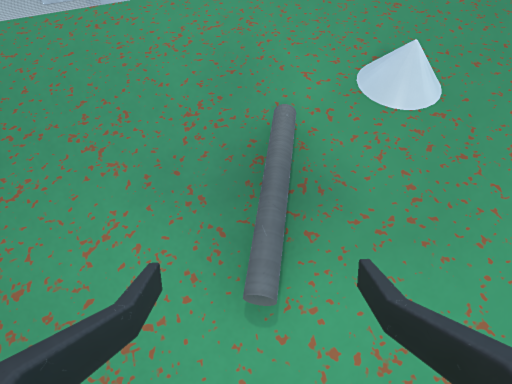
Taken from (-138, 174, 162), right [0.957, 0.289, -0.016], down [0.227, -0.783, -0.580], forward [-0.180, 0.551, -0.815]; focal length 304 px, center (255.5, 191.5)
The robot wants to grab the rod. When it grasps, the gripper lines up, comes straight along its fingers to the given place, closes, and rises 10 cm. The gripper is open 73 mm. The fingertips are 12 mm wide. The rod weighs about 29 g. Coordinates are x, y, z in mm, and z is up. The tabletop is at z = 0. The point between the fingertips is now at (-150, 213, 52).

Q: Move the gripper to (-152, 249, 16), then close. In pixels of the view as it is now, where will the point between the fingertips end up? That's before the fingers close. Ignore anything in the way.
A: (274, 235)

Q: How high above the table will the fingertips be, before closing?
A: 16 mm

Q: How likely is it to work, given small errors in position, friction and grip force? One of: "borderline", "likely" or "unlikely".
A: borderline

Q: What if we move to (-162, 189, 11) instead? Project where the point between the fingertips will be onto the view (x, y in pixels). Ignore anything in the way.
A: (218, 349)

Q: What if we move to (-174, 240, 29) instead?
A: (228, 227)
